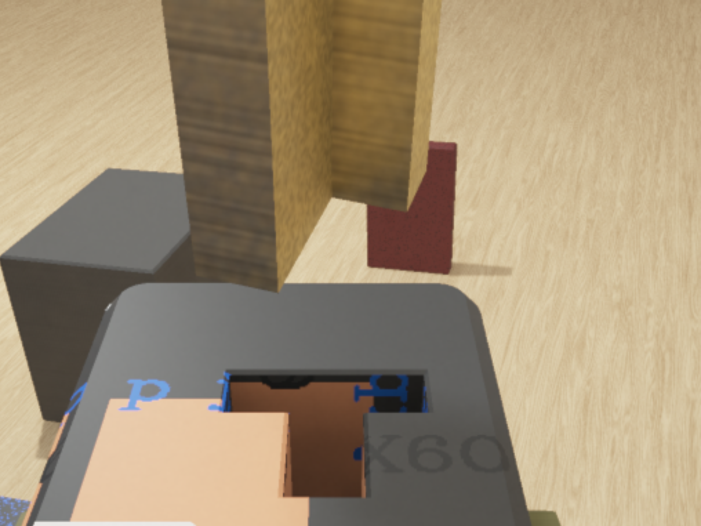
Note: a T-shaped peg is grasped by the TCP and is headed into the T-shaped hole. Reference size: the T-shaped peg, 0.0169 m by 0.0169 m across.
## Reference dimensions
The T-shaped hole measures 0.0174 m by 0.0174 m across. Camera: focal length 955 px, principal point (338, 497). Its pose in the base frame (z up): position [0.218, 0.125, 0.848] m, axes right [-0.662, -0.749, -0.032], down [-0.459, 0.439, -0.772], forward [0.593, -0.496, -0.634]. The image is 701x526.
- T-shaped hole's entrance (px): (325, 427)
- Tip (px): (280, 212)
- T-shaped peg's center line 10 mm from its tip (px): (275, 73)
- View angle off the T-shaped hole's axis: 54.7°
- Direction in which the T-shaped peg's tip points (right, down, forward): [-0.01, 0.63, 0.77]
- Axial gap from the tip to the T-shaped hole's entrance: 18 mm
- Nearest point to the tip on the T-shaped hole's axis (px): (323, 213)
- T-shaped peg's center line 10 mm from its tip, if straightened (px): (274, 61)
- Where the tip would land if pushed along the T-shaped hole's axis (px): (289, 426)

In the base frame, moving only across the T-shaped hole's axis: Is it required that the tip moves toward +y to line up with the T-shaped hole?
No

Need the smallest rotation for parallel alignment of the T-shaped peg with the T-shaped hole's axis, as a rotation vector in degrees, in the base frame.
[7, 9, 0]

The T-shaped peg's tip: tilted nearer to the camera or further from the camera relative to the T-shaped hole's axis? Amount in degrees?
11.2° further

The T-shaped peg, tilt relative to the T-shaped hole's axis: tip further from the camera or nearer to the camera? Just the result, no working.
Further

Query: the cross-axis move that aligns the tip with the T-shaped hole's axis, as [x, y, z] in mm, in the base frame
[-2.1, -2.2, -0.1]

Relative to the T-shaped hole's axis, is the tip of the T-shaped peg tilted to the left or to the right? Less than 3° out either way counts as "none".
none

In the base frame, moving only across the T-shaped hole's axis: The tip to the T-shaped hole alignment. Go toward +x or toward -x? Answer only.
-x

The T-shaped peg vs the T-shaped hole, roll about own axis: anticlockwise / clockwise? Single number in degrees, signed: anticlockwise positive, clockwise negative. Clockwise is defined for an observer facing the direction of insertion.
-17.4

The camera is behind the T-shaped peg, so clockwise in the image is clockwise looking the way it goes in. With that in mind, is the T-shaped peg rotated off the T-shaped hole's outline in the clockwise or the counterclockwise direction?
It's rotated off in the clockwise direction.
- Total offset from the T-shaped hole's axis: 3 mm
